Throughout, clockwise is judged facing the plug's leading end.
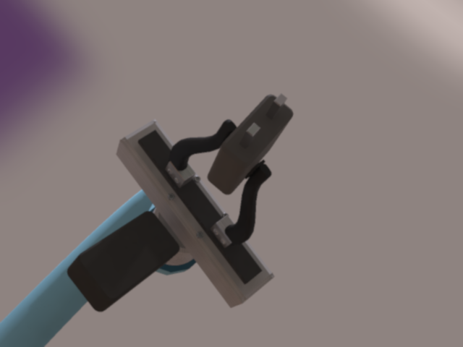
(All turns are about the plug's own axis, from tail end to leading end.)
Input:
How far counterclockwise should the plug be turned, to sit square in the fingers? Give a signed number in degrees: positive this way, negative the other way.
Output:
-12.0
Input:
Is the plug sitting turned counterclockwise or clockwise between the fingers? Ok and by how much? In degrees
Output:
12.0° counterclockwise
